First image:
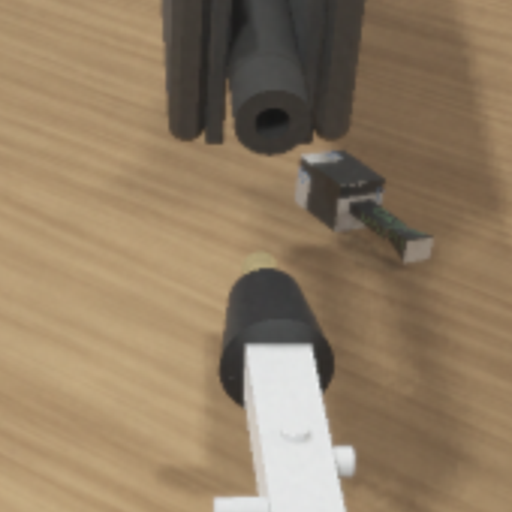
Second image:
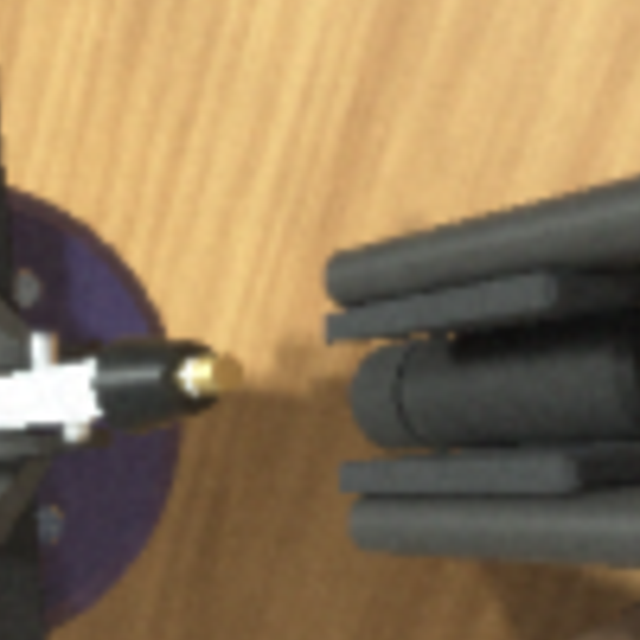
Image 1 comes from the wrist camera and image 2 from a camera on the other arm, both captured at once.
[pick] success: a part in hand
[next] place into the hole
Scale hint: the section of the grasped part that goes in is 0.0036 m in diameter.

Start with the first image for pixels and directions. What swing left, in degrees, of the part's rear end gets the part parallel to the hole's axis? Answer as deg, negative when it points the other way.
2
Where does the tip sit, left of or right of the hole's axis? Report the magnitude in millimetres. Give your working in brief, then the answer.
Tip at (259, 266), hole at (272, 123)
Gap along the axis ≈ 28.9 mm
Pushed straight in, it lands at (239, 110)
Its miss has a component of 31.1 px left
Scale that way ≈ 8.93 px/mm
Offset = 31.1 / 8.93 = 3.5 mm
=> left, 3.5 mm
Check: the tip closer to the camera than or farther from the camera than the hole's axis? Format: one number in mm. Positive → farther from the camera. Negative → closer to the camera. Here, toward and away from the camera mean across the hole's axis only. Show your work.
The first image: tip at (259, 266), hole at (272, 123)
The second image: tip at (227, 372), hole at (397, 397)
Let g be the gap along the axis, d the offset away from the first image's camera, and s the offset to the right in the first image
s ≈ -3.5 mm
In the first image it looks 13.6 mm out along the axis: 0.54 g + 0.84 d + 0.02 s = 13.6
In the second image it looks 15.6 mm out along the axis: 0.49 g - 0.86 d + 0.16 s = 15.6
Solving: g = 28.9 mm, d = -2.3 mm
=> -2.3
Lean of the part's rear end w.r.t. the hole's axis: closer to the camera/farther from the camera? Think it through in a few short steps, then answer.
If it were straight, the part would be seen about 38° from end-on
It's seen about 30° from end-on
Its rear end leans 38 - 30 = 8° closer to the camera, so its tip points farther from the camera
=> closer
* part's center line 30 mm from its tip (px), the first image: (290, 448)
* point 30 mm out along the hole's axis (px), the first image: (297, 287)
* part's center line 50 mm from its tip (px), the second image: (3, 402)
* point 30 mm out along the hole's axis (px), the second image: (243, 412)
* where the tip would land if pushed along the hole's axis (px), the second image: (373, 351)
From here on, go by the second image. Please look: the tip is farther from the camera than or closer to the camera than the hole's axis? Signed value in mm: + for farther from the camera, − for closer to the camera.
-1.7
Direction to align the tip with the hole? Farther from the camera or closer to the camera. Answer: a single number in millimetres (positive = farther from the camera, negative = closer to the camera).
1.7
